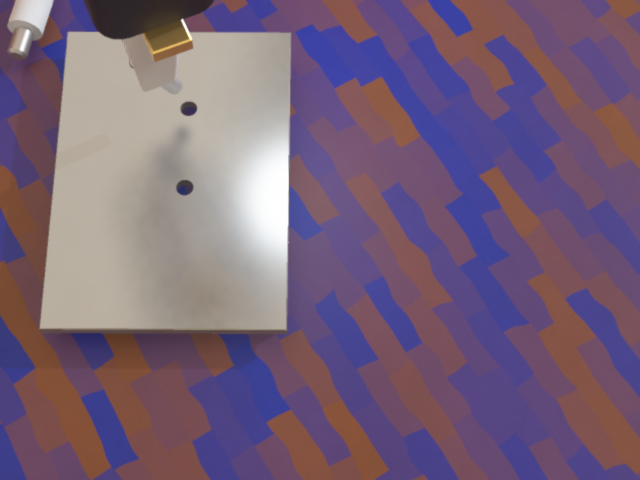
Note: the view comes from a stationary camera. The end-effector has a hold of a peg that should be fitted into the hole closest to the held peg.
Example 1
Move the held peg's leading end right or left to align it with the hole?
Right
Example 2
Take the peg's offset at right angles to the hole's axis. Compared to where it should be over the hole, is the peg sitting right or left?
left
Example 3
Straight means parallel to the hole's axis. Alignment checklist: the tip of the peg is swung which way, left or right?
right
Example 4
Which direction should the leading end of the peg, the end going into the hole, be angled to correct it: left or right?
left
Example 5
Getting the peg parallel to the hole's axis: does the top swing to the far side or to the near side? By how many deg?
Unclear from this view: somewhere between 0° and 28° to the far side. A closer look or another angle would help.
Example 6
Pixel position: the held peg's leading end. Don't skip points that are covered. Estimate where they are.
(176, 87)
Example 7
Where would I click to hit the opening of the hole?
(188, 108)
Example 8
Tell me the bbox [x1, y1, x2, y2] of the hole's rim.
[180, 101, 197, 116]
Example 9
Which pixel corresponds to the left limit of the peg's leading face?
(170, 89)
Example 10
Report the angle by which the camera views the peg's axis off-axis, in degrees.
34°
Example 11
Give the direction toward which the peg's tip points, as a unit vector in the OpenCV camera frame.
[0.38, 0.21, 0.90]
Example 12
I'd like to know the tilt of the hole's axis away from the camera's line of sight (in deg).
31°
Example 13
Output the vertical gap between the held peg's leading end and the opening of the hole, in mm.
18.8 mm
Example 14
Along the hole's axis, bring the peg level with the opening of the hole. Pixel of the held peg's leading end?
(180, 110)
